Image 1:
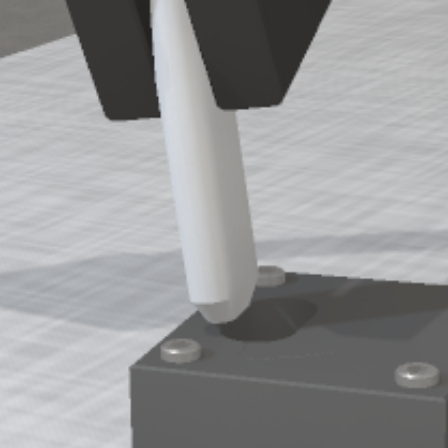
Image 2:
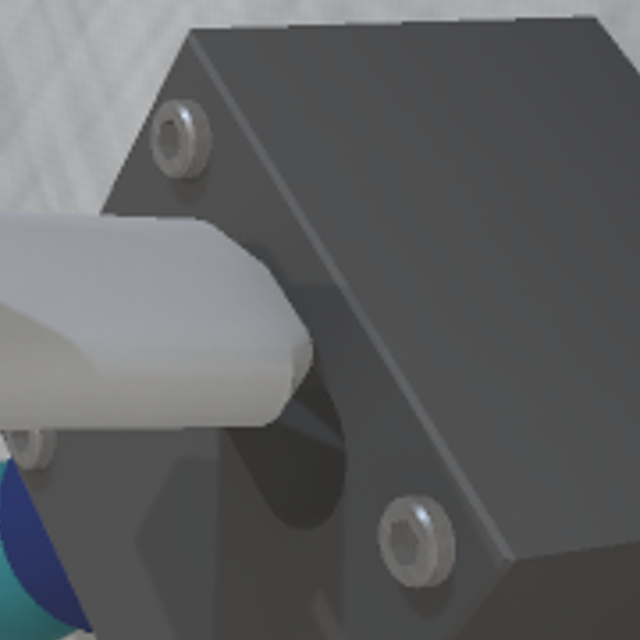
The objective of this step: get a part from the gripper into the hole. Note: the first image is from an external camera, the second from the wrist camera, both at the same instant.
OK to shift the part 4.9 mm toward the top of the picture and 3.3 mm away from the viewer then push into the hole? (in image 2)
No. That move goes the wrong way. Tilt the part's rear end 5° toward the bottom of the picture and 6° away from the viewer, pivoting on its leading end. Roll it 2° clockwise, as seen from its rear end. Shift the part 4.9 mm toward the bottom of the picture and 3.3 mm away from the viewer. Then push it straight in.

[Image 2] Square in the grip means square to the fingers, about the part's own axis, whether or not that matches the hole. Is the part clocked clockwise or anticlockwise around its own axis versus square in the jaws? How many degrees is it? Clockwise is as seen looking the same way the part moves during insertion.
2° anticlockwise
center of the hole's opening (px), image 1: (269, 319)
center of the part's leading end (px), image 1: (228, 312)
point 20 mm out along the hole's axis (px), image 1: (268, 184)
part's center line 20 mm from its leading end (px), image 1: (208, 178)
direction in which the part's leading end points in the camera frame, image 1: [0.18, 0.91, 0.36]
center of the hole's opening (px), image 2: (265, 394)
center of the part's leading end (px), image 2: (271, 321)
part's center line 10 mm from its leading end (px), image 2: (152, 319)
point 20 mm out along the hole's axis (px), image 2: (7, 422)
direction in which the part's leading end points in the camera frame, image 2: [0.87, 0.03, 0.49]
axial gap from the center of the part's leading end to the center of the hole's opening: 1.1 mm
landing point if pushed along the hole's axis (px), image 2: (285, 320)
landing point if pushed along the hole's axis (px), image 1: (228, 320)

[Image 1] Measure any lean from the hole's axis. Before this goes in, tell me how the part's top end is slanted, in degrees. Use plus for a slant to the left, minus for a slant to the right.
+7°
